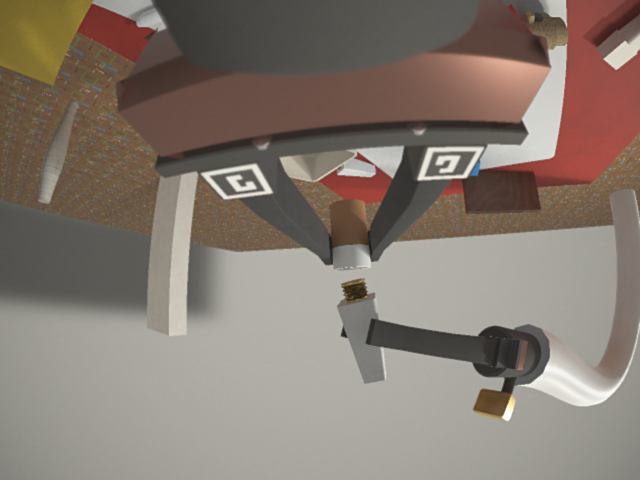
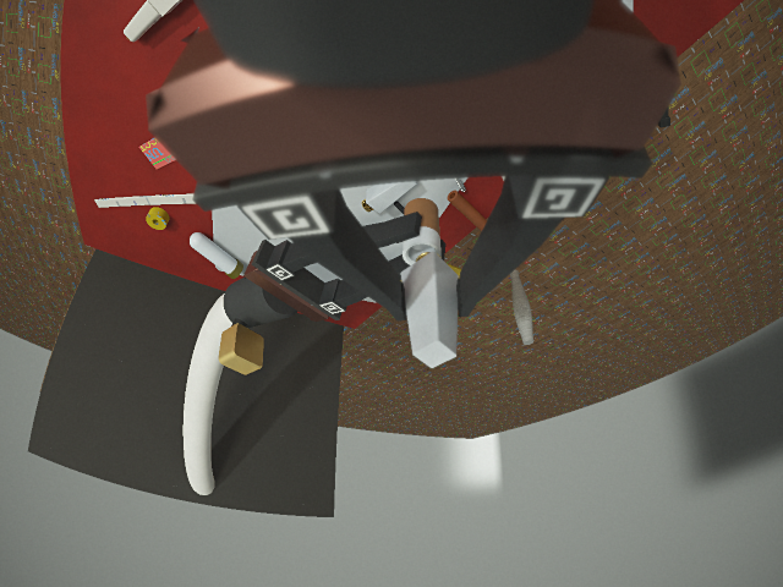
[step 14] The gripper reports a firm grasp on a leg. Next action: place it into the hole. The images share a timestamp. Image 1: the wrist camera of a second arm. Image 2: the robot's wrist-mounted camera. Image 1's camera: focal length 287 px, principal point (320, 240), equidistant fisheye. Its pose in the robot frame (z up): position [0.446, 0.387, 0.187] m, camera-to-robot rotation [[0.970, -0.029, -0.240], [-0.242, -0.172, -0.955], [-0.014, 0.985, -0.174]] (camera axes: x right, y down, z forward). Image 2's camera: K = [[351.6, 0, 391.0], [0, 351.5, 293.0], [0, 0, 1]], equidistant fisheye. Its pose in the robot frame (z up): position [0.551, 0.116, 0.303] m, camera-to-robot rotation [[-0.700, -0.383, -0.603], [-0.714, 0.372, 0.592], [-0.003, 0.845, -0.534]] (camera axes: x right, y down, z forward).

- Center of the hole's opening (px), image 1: (352, 268)
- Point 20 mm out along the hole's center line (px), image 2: (422, 282)

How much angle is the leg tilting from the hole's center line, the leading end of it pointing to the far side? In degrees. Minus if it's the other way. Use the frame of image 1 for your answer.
-8

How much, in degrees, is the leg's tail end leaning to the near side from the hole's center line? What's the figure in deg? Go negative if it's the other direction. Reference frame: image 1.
-8
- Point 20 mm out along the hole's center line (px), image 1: (354, 301)
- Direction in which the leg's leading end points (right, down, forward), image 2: [0.04, -0.67, 0.74]
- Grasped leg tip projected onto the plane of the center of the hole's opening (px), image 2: (428, 252)
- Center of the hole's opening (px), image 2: (421, 255)
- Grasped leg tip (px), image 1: (352, 281)
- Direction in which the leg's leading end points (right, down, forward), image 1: [-0.24, -0.97, 0.06]

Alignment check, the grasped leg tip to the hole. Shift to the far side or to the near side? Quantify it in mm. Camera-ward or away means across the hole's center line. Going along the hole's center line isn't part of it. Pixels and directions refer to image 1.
Near side, 4.6 mm
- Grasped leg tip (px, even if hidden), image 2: (428, 262)
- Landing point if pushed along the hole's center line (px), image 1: (351, 269)

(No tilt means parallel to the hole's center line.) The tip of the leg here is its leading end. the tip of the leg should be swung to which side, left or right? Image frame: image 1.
right

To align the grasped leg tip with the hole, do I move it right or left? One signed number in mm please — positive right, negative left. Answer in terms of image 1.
0.2
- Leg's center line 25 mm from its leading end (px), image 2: (430, 291)
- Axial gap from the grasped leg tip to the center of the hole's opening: 7.5 mm
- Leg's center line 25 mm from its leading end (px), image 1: (362, 319)
